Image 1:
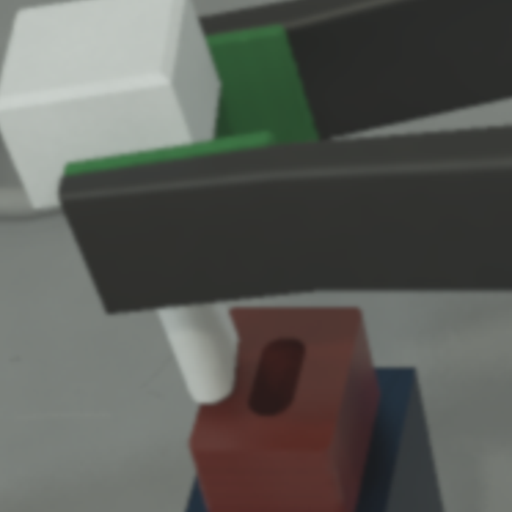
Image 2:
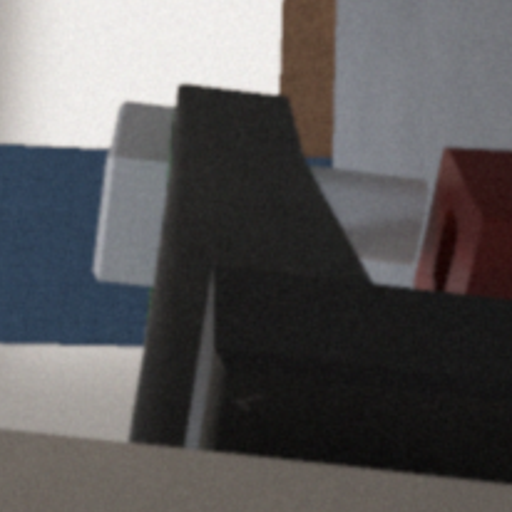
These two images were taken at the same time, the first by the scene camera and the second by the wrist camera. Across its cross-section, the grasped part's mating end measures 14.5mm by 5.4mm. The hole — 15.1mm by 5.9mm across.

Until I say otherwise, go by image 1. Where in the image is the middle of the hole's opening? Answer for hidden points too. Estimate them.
(277, 376)

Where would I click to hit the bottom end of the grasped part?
(214, 365)

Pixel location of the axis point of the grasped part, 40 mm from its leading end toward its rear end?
(115, 110)

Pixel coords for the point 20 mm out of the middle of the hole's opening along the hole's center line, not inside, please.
(246, 258)

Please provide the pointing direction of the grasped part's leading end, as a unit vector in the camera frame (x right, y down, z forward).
[0.12, 0.69, 0.71]

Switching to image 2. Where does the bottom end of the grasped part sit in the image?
(417, 222)

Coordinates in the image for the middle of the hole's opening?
(445, 254)

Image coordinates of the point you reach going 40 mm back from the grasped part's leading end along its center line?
(167, 192)

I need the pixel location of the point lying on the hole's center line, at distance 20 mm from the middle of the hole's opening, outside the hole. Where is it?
(315, 250)

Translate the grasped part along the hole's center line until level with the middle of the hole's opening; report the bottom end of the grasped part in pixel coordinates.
(430, 223)

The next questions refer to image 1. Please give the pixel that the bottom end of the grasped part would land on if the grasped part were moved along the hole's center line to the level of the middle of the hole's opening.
(218, 377)

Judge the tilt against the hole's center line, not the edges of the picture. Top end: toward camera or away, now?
away

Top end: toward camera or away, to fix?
toward

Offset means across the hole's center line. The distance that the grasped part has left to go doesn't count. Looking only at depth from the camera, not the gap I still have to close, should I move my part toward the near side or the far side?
Toward the near side.

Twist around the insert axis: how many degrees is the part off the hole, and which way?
8°, counterclockwise

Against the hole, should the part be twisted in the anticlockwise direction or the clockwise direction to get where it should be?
clockwise

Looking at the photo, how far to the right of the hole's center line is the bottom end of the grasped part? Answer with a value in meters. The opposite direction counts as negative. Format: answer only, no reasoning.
-0.007

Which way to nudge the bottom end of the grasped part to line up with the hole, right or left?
right

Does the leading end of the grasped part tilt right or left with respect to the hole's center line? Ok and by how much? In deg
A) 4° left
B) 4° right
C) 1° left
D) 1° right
B

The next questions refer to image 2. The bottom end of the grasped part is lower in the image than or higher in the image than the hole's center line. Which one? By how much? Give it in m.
higher, 0.005 m

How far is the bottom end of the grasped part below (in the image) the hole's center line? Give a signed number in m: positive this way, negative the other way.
-0.005
